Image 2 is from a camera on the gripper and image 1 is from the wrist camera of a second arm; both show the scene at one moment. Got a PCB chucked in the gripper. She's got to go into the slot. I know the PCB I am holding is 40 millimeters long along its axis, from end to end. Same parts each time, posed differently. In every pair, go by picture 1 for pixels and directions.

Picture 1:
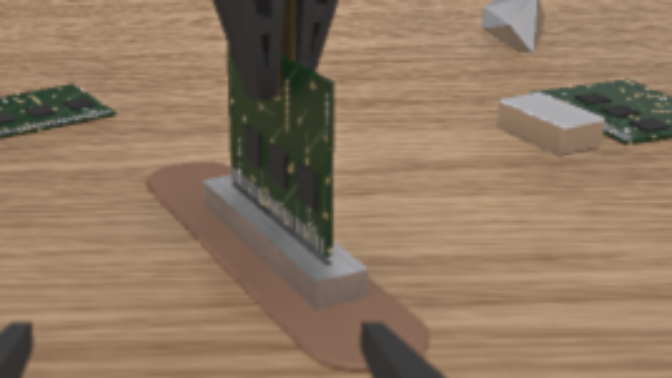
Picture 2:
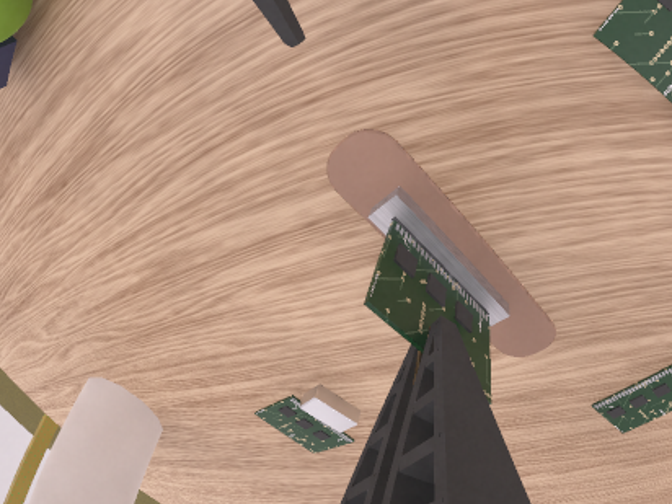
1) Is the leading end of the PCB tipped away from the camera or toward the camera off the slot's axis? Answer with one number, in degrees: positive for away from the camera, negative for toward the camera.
-0.3

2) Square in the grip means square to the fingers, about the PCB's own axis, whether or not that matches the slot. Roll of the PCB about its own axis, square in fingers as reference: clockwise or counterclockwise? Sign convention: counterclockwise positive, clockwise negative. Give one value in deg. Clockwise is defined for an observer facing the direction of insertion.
-12.9

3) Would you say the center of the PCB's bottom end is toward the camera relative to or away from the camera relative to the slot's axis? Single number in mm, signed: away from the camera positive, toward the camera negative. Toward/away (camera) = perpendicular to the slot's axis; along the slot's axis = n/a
0.0

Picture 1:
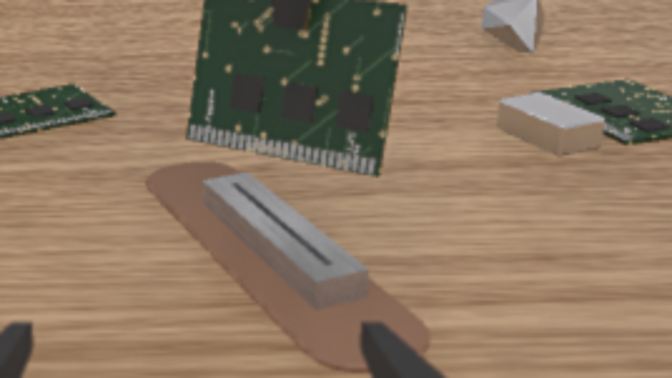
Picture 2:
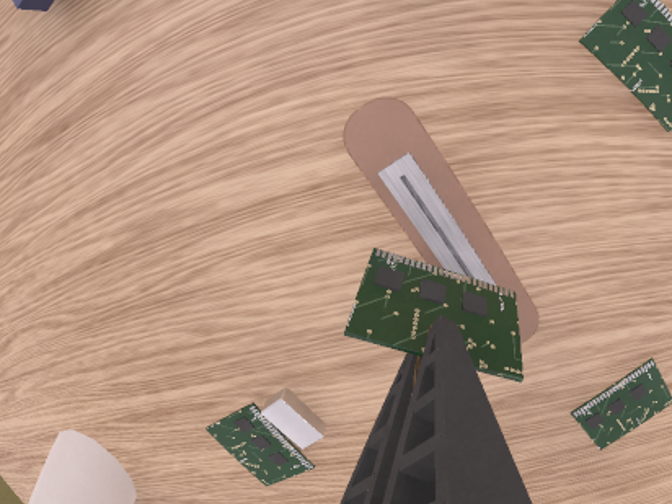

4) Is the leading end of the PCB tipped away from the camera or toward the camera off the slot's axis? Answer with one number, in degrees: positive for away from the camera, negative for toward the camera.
-14.1

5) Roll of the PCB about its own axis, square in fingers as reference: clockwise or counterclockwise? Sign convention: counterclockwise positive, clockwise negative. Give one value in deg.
19.1

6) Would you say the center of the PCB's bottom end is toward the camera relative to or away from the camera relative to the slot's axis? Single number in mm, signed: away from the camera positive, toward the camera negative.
9.3

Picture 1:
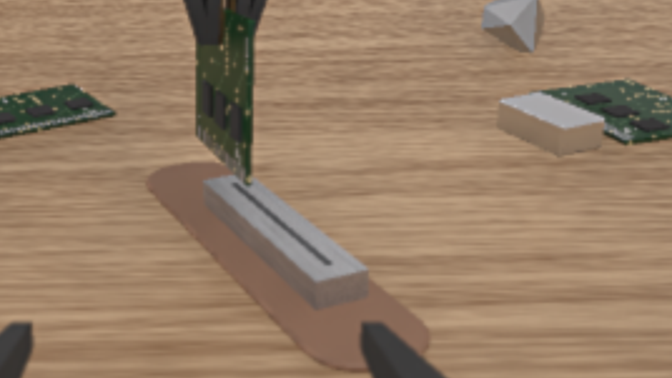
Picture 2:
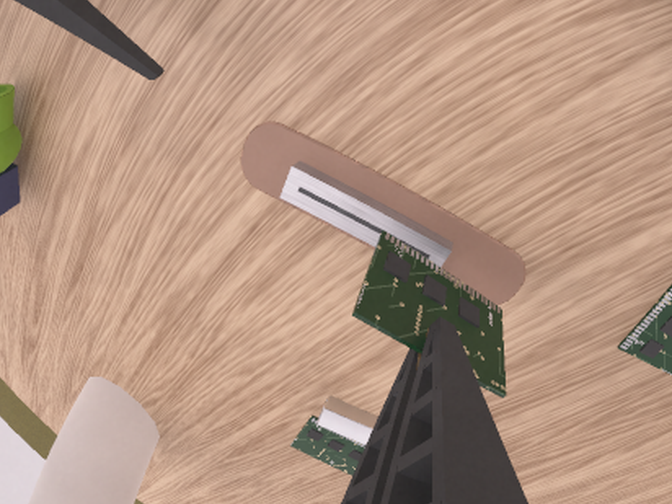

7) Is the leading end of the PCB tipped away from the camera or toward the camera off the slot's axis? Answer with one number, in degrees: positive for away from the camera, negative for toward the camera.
-6.0

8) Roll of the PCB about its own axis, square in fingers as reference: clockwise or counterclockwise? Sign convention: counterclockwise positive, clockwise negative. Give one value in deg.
0.0

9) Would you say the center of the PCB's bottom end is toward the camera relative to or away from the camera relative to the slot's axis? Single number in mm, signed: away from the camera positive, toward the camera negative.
29.7

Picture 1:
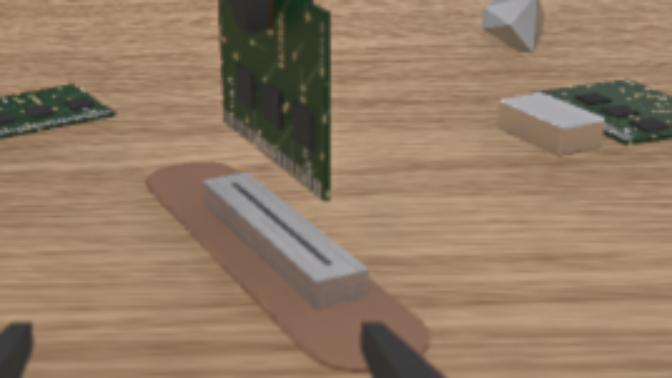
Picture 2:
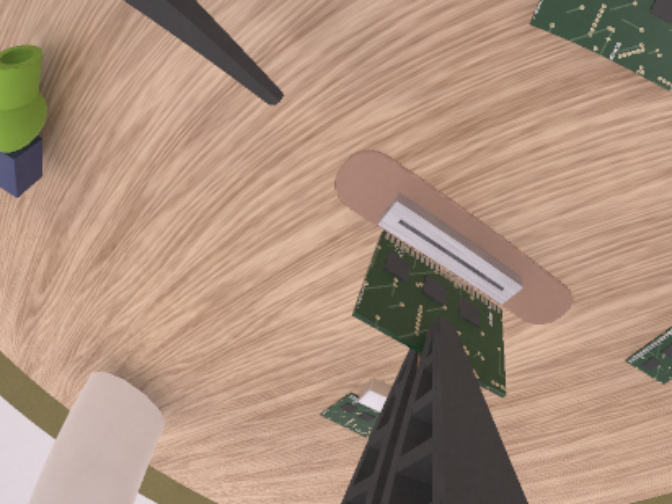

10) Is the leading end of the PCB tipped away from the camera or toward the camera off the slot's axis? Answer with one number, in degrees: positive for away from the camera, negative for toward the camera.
2.1

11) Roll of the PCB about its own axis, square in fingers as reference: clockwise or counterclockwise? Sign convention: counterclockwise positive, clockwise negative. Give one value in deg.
0.0

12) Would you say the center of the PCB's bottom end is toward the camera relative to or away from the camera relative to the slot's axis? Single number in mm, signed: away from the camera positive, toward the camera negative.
-7.7

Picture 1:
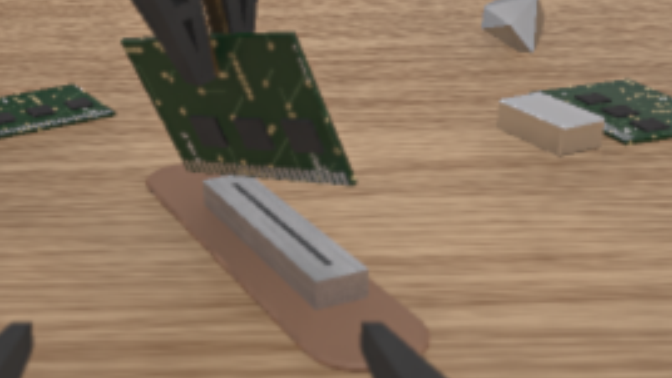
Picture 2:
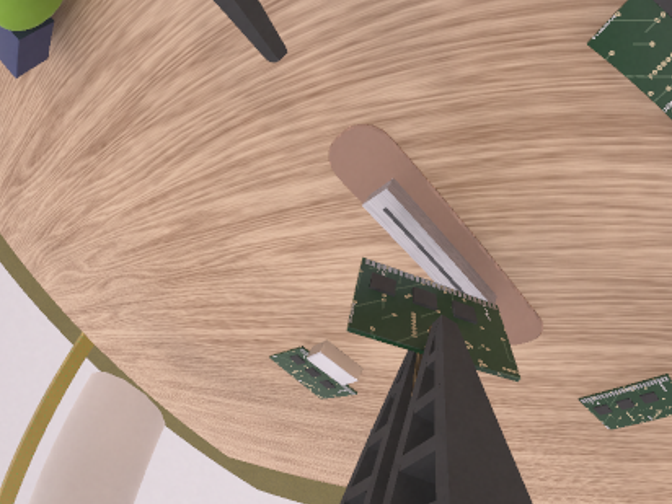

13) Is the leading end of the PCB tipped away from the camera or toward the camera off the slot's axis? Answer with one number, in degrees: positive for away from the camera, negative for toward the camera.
11.3

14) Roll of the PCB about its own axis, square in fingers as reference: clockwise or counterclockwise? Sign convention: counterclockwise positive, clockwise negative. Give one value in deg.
12.9

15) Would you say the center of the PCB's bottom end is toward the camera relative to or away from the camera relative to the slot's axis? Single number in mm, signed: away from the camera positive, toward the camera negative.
2.2

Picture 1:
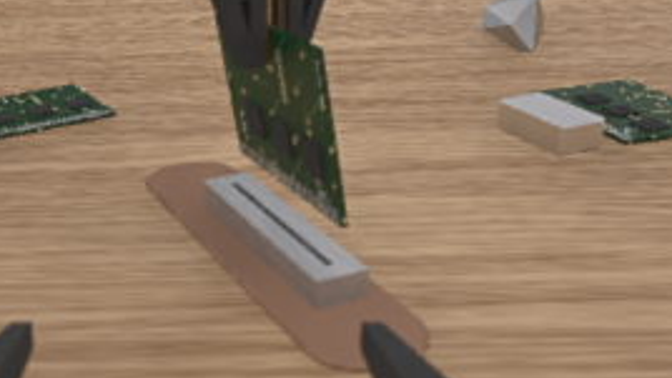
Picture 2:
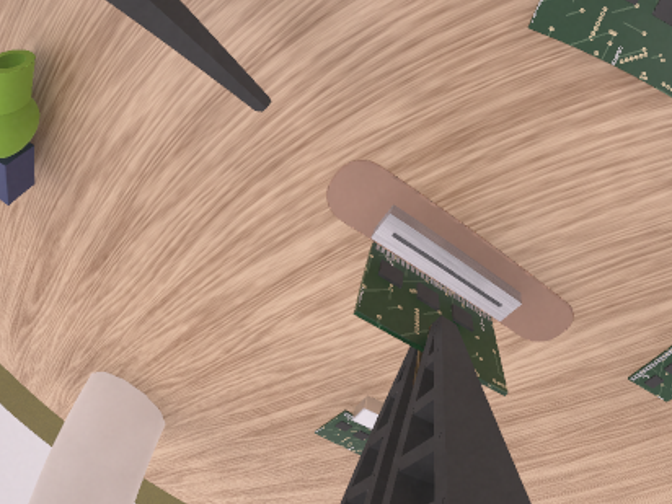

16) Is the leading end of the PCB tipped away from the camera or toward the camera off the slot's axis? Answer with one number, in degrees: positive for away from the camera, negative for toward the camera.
3.7

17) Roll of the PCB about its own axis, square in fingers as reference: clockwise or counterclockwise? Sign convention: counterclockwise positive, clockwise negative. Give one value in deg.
0.0

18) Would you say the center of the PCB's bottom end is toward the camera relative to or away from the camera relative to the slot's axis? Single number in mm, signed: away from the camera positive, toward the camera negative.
-5.2
